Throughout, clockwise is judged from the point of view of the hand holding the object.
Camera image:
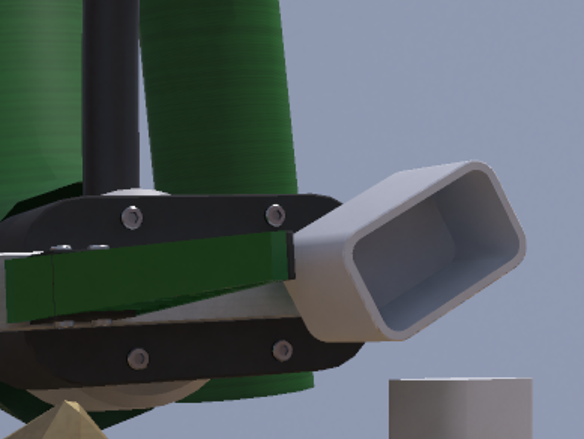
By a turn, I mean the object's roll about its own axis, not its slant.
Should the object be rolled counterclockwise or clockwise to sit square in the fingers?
Counterclockwise
